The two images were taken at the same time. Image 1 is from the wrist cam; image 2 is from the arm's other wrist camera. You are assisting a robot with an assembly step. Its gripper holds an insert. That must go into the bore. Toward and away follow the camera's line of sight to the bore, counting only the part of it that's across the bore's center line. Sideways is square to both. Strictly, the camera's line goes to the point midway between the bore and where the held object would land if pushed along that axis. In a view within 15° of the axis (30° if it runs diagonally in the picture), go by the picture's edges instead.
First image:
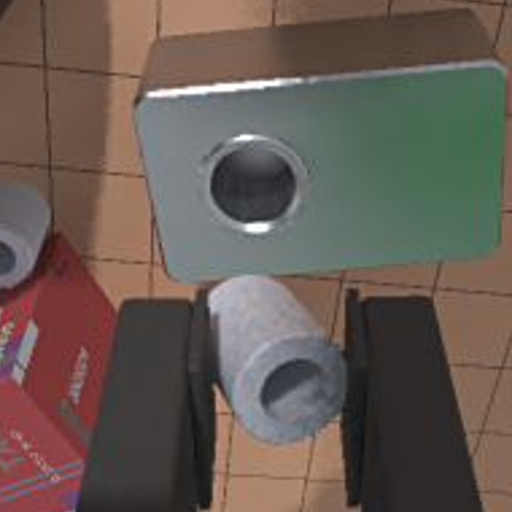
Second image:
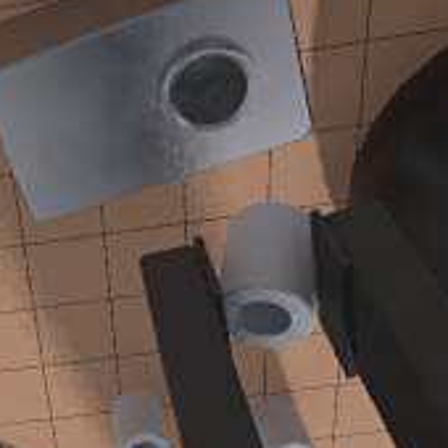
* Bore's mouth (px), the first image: (253, 189)
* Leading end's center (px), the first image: (246, 327)
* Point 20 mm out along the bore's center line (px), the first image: (251, 250)
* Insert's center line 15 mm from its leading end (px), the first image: (285, 379)
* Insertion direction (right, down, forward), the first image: [-0.02, -0.61, 0.79]
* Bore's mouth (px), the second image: (210, 93)
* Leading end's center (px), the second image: (272, 234)
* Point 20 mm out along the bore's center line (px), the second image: (232, 137)
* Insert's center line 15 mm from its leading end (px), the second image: (264, 304)
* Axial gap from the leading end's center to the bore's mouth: 46 mm
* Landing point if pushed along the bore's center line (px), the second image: (214, 113)
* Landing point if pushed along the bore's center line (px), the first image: (251, 165)
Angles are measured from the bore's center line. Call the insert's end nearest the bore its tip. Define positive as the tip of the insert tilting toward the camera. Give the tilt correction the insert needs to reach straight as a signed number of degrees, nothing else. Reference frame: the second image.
-5
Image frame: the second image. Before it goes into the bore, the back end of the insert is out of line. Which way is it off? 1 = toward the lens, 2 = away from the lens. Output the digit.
2
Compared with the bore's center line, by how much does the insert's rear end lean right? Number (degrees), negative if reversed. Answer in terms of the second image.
-21
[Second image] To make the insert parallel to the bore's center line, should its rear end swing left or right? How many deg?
Right, 21 degrees
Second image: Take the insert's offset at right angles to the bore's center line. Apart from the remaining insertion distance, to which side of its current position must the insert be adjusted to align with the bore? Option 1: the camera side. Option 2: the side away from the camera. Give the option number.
1
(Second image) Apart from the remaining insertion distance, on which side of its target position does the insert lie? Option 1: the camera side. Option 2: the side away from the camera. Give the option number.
2
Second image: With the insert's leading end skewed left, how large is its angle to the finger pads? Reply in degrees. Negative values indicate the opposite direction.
-19
